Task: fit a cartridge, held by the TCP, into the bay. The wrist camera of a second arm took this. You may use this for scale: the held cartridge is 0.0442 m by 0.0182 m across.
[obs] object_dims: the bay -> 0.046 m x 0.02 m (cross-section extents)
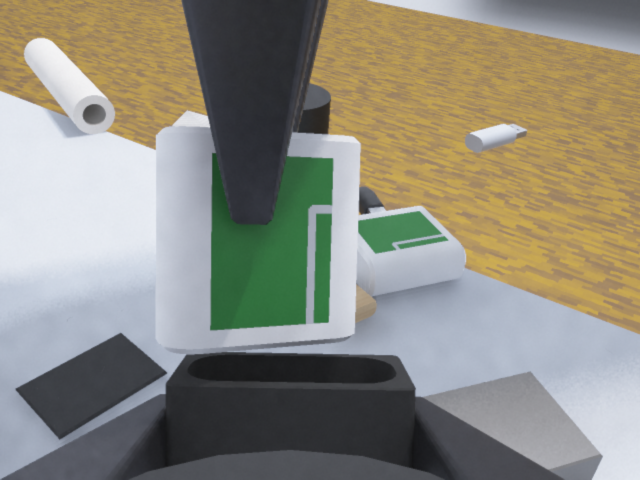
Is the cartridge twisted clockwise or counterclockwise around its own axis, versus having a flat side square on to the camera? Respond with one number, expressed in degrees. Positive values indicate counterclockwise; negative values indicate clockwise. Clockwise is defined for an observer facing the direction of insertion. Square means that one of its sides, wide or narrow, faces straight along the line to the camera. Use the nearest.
17
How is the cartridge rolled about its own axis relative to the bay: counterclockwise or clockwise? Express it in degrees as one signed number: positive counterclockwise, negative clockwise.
22
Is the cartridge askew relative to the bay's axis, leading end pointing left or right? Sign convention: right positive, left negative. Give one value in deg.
0
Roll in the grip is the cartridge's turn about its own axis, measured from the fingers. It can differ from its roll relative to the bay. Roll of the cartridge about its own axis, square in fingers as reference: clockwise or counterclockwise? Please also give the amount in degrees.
Counterclockwise, 22°
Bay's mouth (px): (292, 368)
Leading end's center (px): (258, 339)
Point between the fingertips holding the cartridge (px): (257, 220)
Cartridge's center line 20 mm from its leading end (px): (260, 250)
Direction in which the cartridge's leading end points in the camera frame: [-0.03, 1.00, 0.09]
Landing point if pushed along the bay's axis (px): (258, 367)
